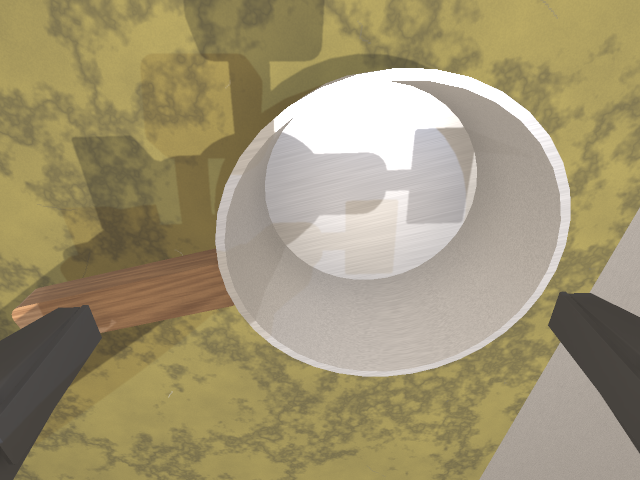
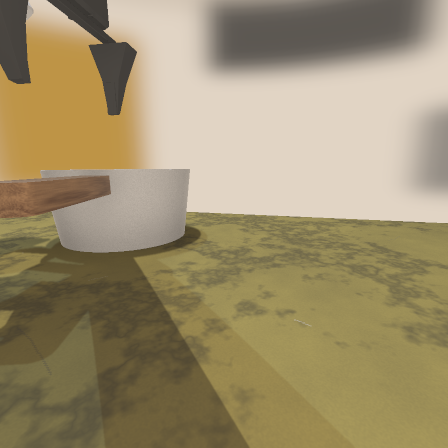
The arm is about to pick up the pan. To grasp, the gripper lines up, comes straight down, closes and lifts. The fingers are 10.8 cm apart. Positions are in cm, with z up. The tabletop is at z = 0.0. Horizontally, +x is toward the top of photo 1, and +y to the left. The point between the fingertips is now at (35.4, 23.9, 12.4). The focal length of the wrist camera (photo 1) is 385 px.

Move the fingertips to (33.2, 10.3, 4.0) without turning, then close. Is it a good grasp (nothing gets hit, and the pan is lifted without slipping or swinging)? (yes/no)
yes

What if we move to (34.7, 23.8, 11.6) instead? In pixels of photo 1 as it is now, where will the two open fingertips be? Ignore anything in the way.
(123, 322) and (533, 310)

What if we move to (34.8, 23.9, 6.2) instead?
(180, 224) and (461, 216)
